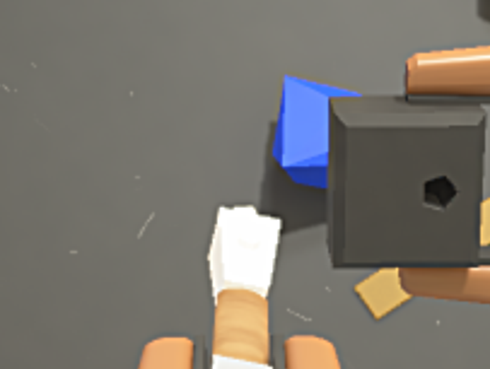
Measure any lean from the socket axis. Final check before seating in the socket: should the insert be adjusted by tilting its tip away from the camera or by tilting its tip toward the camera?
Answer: It should be adjusted by tilting its tip 3.8° away from the camera.
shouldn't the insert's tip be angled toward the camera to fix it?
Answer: no
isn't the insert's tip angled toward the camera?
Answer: yes
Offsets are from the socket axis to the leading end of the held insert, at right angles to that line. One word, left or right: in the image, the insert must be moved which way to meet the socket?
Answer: right
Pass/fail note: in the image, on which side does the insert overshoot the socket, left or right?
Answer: Left
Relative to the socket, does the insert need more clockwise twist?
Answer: No.
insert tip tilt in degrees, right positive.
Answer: 2.3
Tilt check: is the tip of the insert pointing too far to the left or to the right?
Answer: right
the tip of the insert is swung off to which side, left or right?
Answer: right
